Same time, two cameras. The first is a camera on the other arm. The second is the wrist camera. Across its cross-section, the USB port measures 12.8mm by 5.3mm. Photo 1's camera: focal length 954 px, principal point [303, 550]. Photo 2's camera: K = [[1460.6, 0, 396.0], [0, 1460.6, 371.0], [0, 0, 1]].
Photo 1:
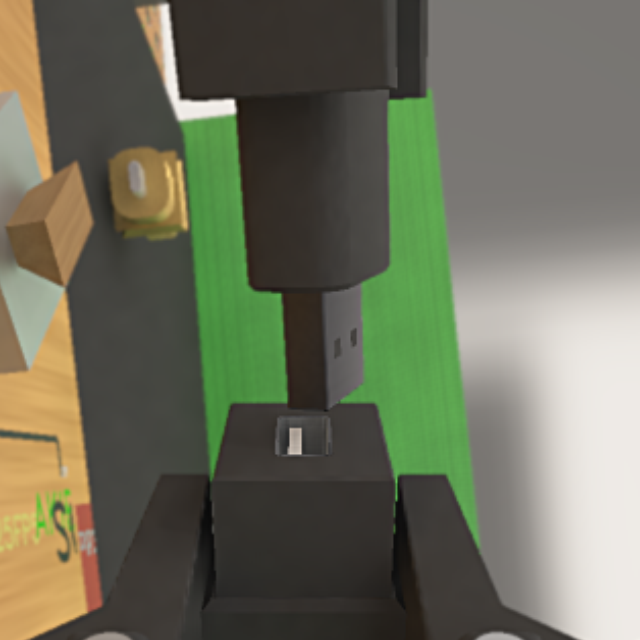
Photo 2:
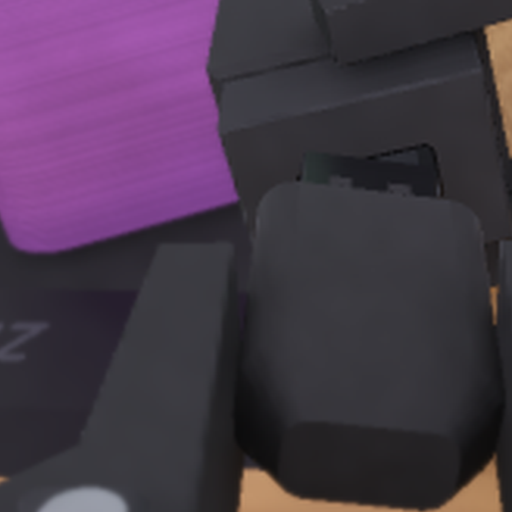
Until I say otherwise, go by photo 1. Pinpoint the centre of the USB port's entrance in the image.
[303, 435]
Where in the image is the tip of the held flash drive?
[327, 396]
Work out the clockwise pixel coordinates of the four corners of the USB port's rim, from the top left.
[280, 417], [326, 417], [329, 455], [277, 455]
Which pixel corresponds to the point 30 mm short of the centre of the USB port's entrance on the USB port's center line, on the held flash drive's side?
[303, 131]
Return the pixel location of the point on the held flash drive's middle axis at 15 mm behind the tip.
[321, 248]
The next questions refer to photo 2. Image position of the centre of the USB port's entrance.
[370, 186]
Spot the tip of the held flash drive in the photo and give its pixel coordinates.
[366, 179]
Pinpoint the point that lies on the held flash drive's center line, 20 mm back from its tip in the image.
[367, 290]
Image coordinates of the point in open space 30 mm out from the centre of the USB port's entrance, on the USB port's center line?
[384, 338]
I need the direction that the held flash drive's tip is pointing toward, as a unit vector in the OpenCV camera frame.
[-0.02, -0.55, 0.83]
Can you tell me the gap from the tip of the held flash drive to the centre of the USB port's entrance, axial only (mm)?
4
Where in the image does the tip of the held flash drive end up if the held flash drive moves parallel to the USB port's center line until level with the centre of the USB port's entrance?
[364, 162]
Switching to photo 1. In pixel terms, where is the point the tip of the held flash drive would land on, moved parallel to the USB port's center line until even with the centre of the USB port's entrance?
[327, 435]
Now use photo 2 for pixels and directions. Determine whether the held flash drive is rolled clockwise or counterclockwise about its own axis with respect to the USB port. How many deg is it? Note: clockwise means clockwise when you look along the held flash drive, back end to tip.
21° clockwise
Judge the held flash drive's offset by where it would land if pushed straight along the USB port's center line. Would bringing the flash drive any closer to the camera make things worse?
Yes
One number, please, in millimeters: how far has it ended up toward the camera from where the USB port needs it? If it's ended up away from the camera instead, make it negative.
+2 mm
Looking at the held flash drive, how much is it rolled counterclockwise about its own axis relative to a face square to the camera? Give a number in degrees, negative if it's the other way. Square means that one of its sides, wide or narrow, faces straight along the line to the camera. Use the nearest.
-8
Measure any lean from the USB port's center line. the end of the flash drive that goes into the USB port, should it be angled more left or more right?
left
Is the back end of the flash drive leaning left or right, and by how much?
Left, 2°
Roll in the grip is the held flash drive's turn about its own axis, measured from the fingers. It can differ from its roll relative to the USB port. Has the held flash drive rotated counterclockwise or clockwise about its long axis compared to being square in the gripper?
clockwise
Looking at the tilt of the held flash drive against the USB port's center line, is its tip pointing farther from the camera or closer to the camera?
closer
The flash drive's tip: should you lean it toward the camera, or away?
away
